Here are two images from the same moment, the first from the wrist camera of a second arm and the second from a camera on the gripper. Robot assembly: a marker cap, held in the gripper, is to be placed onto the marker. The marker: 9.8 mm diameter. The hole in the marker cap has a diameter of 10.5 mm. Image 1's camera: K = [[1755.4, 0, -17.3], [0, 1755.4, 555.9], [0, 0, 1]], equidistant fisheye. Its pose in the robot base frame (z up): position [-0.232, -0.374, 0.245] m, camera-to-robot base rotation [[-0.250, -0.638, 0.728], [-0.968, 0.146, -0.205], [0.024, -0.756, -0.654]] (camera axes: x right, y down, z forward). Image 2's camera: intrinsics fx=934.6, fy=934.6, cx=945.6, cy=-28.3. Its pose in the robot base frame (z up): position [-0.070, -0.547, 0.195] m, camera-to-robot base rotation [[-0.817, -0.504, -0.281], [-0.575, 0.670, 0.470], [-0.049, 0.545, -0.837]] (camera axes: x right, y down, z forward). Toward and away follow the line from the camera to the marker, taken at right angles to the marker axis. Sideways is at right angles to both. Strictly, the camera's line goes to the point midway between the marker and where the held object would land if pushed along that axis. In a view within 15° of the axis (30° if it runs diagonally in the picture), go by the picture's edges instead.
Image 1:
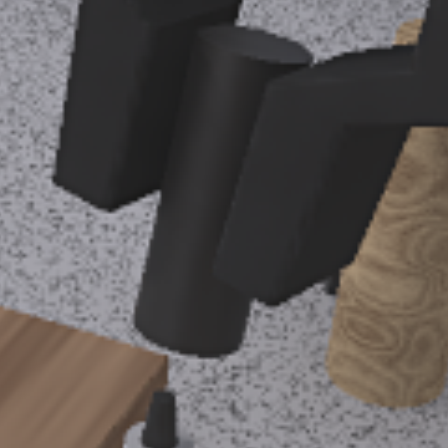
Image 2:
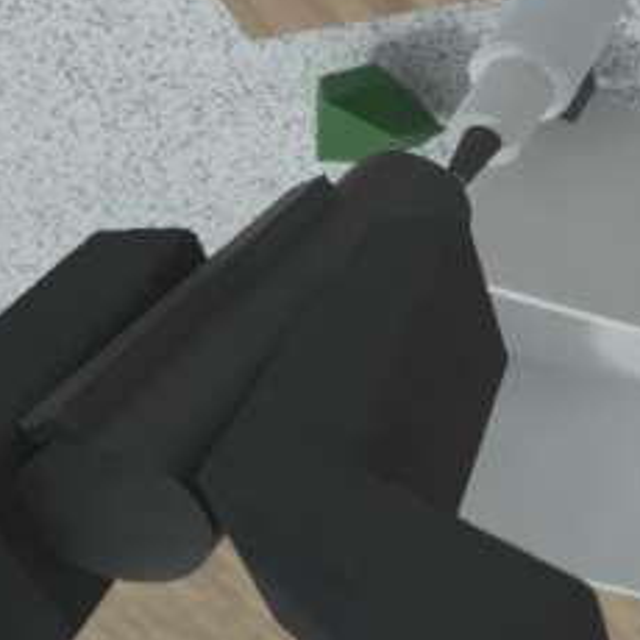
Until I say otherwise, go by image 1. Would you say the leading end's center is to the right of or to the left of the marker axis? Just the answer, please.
right
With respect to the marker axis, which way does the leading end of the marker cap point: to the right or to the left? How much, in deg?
7° left
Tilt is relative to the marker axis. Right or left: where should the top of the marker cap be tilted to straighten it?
left
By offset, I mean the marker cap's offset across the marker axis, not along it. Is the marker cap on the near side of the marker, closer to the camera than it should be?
No
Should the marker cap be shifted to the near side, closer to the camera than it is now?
Yes
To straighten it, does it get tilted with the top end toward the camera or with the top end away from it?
Top toward
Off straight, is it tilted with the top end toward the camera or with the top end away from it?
Top away
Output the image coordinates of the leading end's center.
[186, 332]
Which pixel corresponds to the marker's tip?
[164, 395]
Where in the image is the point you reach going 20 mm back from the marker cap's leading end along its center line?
[222, 185]
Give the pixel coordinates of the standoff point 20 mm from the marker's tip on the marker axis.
[178, 259]
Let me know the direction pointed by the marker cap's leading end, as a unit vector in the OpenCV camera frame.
[-0.16, 0.83, 0.53]
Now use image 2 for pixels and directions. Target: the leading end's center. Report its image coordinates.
[409, 203]
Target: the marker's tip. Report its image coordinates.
[455, 180]
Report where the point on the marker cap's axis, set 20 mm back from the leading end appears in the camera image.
[286, 335]
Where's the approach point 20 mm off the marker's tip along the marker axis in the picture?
[359, 324]
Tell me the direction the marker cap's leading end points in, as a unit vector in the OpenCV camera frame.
[0.03, -0.37, 0.93]
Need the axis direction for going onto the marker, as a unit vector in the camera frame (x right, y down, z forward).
[0.05, -0.55, 0.84]
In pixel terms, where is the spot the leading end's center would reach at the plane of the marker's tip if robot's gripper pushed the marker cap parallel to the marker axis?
[443, 155]
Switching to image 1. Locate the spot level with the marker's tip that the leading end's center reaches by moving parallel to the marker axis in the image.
[181, 381]
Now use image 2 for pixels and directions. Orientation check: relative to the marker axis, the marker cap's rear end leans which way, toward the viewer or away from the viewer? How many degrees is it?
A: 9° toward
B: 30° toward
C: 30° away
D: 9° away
A
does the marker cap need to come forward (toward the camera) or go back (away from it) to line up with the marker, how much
back, 3.1 mm
